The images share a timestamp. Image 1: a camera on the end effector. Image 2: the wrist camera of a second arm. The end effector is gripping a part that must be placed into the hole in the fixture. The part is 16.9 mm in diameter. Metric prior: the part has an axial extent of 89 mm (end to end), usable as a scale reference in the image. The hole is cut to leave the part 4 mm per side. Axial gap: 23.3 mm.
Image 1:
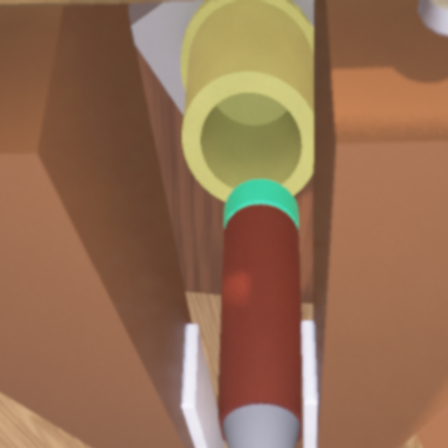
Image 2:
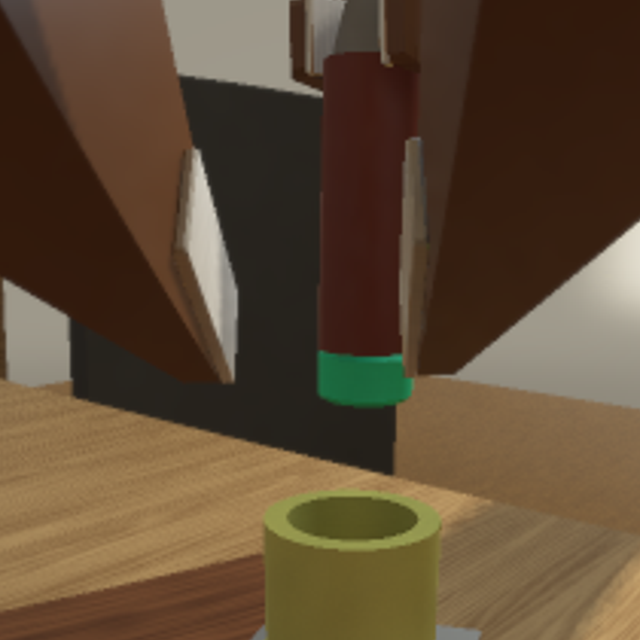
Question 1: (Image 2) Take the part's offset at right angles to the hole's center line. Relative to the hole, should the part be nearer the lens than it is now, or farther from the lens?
Farther
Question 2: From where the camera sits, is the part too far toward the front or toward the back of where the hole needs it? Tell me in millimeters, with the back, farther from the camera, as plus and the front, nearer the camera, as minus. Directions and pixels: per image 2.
-1.6 mm
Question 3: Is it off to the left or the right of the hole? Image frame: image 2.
right
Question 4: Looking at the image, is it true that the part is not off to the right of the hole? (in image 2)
No
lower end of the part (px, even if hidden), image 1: (261, 210)
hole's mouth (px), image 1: (251, 146)
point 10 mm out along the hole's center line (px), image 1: (251, 173)
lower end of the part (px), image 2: (364, 397)
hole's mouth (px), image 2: (352, 516)
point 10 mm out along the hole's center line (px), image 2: (353, 466)
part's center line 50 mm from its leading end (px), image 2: (371, 116)
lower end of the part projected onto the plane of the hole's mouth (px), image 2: (362, 520)
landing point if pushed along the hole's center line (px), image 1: (261, 145)
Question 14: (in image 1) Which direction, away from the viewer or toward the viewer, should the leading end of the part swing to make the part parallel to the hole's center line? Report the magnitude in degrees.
0.0°
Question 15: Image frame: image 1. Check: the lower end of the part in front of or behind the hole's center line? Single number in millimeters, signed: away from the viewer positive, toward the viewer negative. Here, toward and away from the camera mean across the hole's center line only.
-0.3
